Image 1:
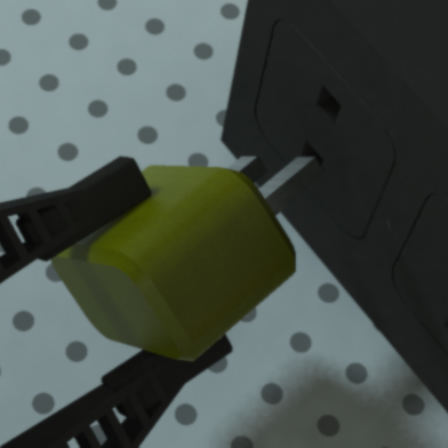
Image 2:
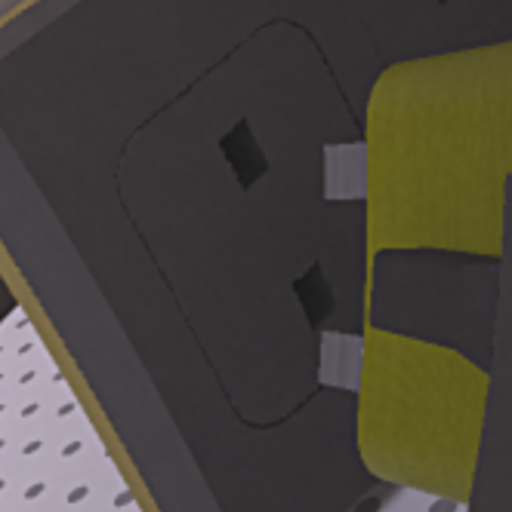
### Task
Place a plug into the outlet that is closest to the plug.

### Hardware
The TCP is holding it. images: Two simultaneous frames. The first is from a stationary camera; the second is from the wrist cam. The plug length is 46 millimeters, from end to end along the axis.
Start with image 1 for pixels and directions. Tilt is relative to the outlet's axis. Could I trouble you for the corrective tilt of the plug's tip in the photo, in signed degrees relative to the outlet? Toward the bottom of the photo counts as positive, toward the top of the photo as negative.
+6°
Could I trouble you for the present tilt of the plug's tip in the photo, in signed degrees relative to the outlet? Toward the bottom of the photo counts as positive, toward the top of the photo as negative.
-6°
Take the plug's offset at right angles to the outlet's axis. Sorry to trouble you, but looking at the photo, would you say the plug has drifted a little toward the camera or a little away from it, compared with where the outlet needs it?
away
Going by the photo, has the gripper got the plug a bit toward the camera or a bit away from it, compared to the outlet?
A bit away from the camera, 4.5 mm.
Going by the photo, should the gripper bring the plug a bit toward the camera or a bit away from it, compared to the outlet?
A bit toward the camera, 4.5 mm.
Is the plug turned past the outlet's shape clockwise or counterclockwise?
clockwise
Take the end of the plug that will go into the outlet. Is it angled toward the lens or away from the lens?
Away from the lens
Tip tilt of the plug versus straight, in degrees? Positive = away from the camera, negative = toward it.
+2°
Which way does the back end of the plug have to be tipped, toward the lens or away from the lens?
Away from the lens
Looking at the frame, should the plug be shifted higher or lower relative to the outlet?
Higher
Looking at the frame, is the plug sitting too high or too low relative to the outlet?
Too low
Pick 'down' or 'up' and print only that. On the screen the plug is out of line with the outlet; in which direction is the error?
down
